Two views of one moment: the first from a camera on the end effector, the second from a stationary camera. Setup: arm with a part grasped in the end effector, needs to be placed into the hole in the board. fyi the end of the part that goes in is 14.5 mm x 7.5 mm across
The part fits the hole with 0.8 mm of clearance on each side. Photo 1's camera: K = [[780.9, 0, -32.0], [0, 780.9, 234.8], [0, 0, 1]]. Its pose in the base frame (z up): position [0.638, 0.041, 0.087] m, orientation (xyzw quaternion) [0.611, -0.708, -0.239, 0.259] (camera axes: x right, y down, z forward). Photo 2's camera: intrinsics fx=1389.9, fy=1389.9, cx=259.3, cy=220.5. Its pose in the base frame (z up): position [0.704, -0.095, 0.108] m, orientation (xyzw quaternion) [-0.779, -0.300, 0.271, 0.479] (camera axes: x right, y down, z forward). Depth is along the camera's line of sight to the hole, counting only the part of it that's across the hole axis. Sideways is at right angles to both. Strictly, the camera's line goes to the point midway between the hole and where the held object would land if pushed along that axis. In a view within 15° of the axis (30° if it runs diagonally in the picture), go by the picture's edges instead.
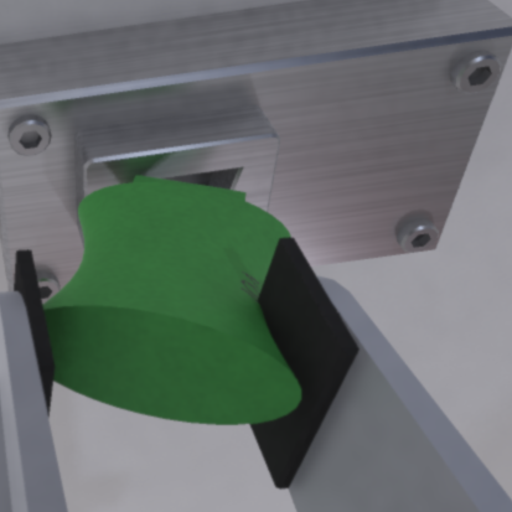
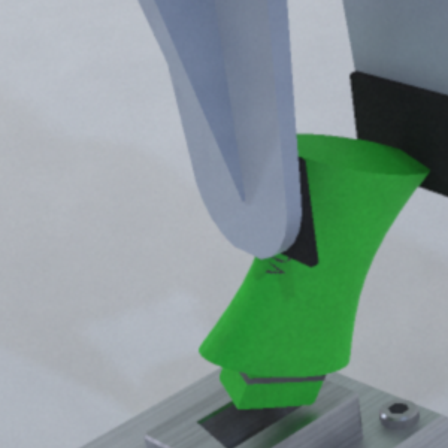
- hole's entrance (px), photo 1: (178, 203)
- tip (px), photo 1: (185, 207)
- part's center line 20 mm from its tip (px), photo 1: (170, 275)
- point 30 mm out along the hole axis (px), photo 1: (251, 367)
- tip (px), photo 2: (261, 393)
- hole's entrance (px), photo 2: (251, 412)
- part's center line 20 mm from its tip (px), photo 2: (309, 273)
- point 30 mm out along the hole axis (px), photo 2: (221, 227)
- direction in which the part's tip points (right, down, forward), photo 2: [-0.33, 0.88, 0.34]
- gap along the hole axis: 4.1 mm
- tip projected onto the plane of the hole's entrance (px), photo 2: (265, 417)
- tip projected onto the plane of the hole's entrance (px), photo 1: (177, 189)

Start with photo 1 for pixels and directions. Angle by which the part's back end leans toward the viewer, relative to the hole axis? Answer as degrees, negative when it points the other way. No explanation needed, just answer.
24.0

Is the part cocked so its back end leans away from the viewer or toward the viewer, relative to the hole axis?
toward

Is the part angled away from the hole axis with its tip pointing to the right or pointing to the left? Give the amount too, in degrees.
right, 13.7 degrees

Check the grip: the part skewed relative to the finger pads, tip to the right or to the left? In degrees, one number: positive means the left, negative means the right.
-23.2

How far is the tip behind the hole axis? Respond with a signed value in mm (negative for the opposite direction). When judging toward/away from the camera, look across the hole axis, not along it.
-2.6

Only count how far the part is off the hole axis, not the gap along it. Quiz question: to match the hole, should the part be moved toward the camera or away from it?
Away from it

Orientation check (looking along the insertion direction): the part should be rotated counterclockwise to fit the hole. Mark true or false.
True

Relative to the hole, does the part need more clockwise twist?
No.

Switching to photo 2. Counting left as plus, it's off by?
-1.9 mm

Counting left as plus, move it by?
1.9 mm
